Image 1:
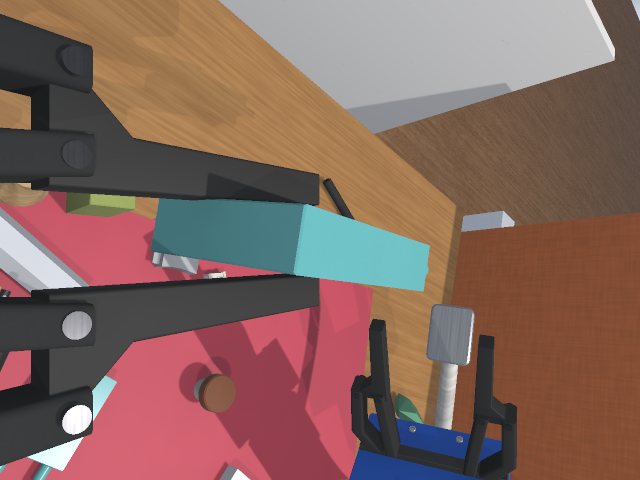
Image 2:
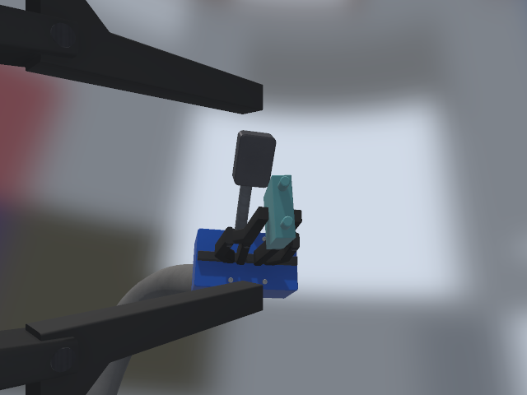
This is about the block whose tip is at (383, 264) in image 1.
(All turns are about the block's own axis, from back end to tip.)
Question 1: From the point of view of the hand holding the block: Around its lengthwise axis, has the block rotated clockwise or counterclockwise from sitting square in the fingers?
clockwise

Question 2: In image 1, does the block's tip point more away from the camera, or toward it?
away

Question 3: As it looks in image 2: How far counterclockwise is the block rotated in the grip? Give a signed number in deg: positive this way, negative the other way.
5

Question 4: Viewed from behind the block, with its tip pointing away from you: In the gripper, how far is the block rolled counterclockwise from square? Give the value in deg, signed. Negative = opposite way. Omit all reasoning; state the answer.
-5
